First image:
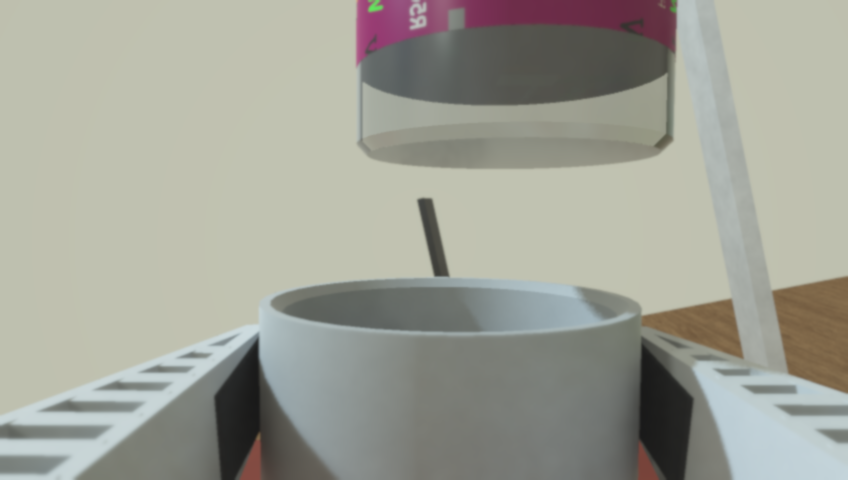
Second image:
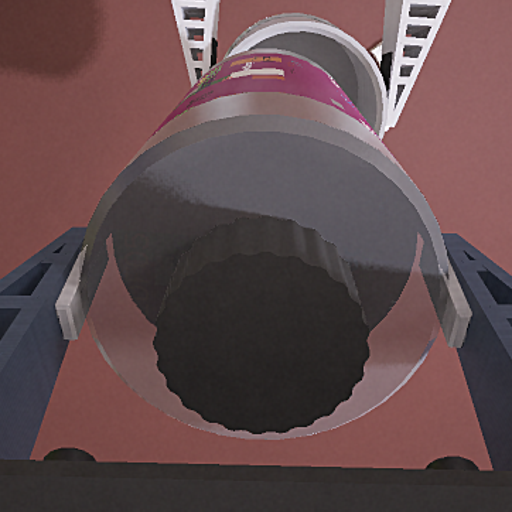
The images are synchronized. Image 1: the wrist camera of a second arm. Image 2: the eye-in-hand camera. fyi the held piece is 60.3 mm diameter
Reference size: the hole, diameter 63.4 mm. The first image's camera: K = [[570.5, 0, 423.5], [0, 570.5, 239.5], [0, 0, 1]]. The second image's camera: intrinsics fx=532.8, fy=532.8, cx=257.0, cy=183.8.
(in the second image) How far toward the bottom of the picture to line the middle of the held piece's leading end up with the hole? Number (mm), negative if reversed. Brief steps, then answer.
Leading end at (266, 136), hole at (297, 114)
Gap along the axis ≈ 27.6 mm
Pushed straight in, it lands at (266, 119)
Its miss has a component of 5.3 px toward the bottom of the picture
Scale that way ≈ 2.48 px/mm
Offset = 5.3 / 2.48 = 2.1 mm
=> -2.1

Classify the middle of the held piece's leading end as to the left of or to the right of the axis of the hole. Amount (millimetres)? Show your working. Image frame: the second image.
Leading end at (266, 136), hole at (297, 114)
Gap along the axis ≈ 27.6 mm
Pushed straight in, it lands at (266, 119)
Its miss has a component of 31.0 px to the left
Scale that way ≈ 2.52 px/mm
Offset = 31.0 / 2.52 = 12.3 mm
=> left, 12.3 mm

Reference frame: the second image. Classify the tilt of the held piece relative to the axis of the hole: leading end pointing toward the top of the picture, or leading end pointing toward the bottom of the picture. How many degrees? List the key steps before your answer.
Leading end at (266, 136)
50 mm back along its center line: (265, 184)
If it were straight, that would be at (265, 183)
The difference has a component of 1.0 px toward the bottom of the picture
At about 3.62 px/mm, that's 1.0 / 3.62 = 0.3 mm
Its rear end leans asin(0.3 / 50) = 0° that way
=> 0 deg
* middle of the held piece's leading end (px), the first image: (508, 157)
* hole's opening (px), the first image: (447, 297)
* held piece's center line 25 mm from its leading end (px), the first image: (510, 29)
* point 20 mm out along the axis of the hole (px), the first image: (448, 194)
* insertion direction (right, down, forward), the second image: [0.02, -0.33, 0.94]
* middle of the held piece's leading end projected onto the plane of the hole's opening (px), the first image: (507, 295)
